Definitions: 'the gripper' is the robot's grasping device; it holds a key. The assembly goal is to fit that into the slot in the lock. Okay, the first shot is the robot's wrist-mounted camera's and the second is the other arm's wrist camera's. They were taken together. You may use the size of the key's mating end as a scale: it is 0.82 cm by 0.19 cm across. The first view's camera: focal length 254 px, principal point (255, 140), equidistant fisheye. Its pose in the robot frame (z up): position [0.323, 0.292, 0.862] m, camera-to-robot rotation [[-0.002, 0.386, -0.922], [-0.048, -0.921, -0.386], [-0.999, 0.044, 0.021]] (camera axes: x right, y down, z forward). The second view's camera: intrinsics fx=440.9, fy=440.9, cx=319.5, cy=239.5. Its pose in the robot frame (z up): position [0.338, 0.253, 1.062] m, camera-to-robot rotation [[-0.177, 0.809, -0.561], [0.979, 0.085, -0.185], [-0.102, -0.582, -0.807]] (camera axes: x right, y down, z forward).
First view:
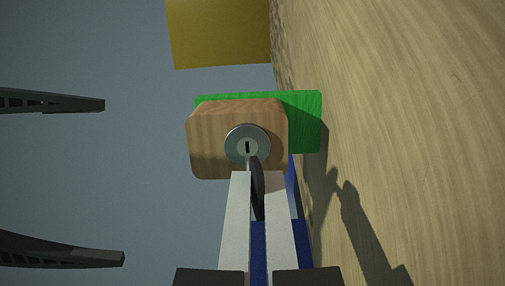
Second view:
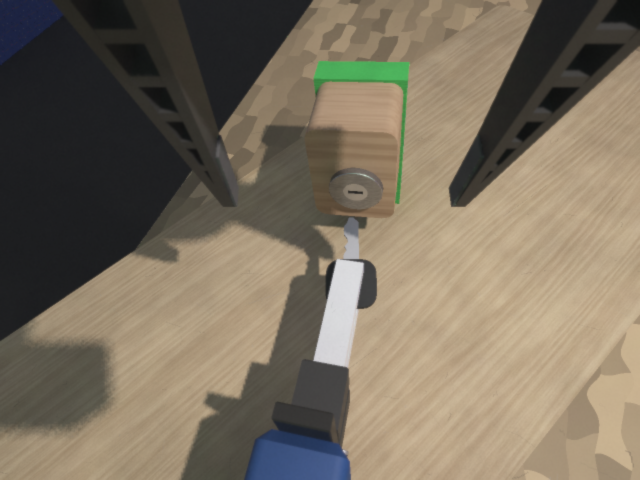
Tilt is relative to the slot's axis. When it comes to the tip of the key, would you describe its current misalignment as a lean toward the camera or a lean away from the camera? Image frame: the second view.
Toward
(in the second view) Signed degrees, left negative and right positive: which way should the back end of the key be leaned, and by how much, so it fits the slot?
-8.7°
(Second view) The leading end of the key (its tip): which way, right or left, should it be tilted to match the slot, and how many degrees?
Right, 8.7°
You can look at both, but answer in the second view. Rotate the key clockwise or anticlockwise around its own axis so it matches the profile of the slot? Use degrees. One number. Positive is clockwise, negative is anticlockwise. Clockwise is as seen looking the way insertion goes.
-2.1
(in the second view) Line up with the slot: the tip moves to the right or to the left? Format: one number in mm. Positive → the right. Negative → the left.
-0.2
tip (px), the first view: (246, 160)
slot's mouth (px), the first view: (247, 147)
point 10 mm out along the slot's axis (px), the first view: (246, 154)
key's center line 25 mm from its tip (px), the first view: (252, 176)
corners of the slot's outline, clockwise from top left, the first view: (245, 141), (248, 141), (249, 153), (246, 153)
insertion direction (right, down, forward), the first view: [0.00, -0.39, 0.92]
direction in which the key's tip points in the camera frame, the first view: [-0.15, -0.25, 0.96]
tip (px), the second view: (351, 218)
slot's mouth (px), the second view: (355, 192)
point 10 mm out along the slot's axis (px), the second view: (353, 205)
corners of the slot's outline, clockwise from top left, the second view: (347, 190), (362, 191), (362, 194), (347, 193)
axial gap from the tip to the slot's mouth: 19.1 mm
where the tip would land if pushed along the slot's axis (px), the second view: (355, 192)
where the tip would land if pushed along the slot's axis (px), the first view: (247, 147)
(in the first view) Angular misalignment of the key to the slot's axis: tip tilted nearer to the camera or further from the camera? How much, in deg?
8.6° further
